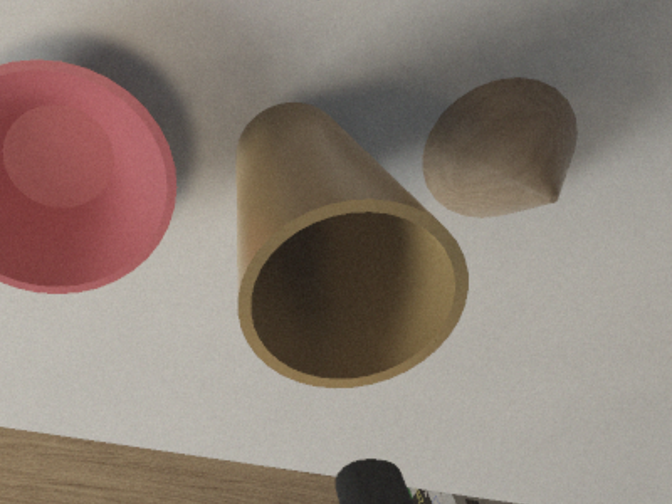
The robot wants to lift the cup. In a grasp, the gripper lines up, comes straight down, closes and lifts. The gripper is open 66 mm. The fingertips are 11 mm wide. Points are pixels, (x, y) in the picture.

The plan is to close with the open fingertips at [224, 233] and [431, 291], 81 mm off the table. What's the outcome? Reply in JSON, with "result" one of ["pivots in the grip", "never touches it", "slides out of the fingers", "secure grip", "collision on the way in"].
{"result": "secure grip"}
